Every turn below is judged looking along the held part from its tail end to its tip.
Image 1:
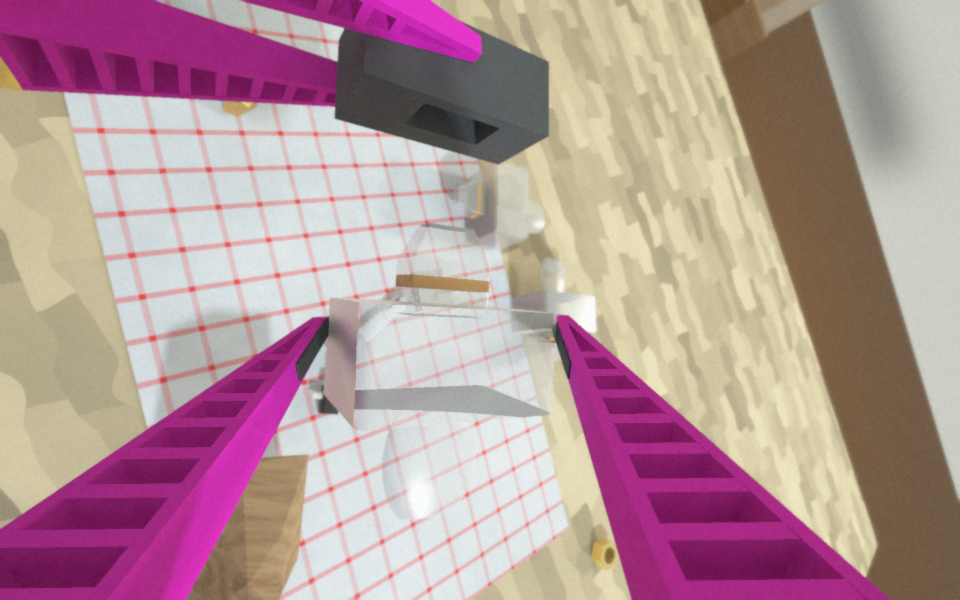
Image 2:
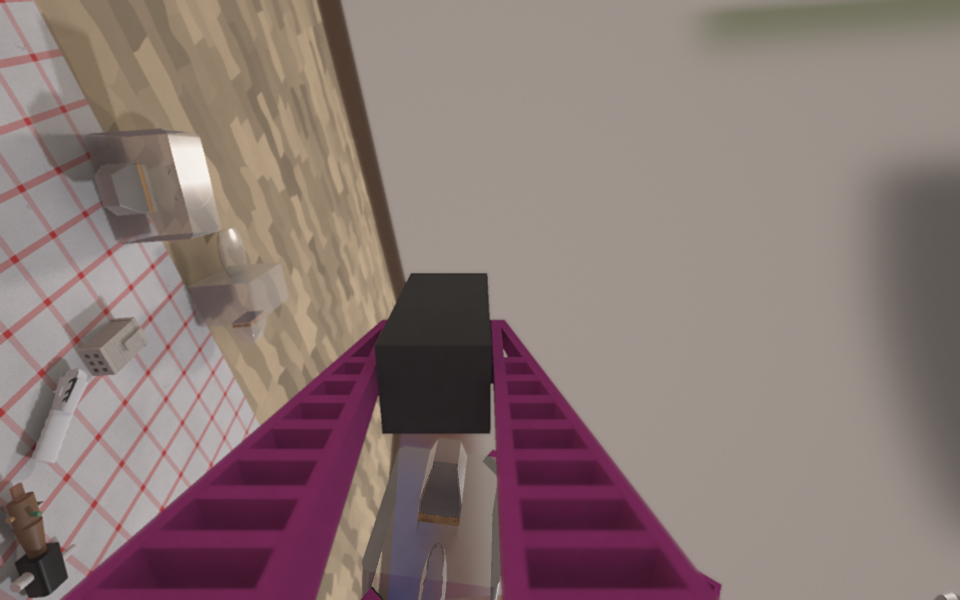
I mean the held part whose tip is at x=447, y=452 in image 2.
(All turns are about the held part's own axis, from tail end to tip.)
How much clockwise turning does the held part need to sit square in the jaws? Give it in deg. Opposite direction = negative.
-29.2
